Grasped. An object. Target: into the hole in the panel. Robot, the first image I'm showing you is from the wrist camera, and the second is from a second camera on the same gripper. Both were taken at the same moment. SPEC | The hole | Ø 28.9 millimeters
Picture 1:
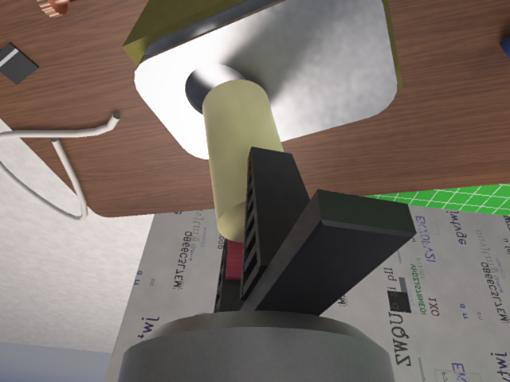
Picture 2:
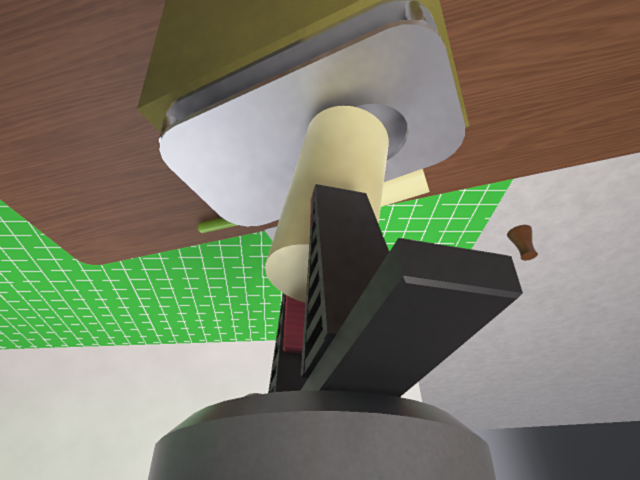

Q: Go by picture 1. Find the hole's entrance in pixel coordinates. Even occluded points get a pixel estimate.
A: (218, 94)
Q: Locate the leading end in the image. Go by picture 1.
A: (235, 107)
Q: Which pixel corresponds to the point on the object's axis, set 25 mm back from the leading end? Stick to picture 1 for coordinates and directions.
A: (244, 150)
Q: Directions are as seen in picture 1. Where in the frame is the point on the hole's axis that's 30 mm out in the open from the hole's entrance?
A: (207, 142)
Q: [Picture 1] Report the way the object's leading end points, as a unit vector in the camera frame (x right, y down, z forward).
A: [-0.17, -0.80, 0.58]
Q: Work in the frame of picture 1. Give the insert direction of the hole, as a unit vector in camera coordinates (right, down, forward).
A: [0.07, -0.78, 0.62]
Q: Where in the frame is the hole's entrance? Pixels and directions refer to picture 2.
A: (367, 137)
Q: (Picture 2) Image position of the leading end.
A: (347, 141)
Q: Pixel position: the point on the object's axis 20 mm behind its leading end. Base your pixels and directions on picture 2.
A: (338, 181)
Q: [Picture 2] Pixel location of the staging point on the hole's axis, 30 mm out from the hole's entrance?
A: (380, 201)
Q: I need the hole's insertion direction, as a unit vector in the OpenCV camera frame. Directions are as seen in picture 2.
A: [-0.07, -0.81, 0.59]
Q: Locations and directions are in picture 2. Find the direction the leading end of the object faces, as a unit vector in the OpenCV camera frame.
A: [0.17, -0.77, 0.62]
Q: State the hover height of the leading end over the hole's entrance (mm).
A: 4.8 mm
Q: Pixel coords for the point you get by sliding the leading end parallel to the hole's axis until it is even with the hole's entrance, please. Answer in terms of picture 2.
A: (345, 132)
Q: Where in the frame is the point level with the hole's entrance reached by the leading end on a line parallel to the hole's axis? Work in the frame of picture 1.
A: (237, 100)
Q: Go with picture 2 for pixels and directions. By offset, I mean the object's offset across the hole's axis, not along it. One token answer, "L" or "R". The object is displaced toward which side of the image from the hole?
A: L
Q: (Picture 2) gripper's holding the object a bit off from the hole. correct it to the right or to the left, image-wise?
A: to the right
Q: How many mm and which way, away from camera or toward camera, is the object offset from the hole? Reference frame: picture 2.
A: 4.4 mm toward the camera.
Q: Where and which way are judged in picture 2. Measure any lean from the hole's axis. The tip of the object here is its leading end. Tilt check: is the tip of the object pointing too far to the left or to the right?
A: right
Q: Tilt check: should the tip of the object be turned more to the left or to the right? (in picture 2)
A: left
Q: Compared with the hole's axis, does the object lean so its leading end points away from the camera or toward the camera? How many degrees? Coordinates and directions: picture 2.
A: Away, 5.6°
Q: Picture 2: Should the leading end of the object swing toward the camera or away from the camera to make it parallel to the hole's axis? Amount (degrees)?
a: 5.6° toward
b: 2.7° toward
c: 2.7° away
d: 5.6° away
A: a
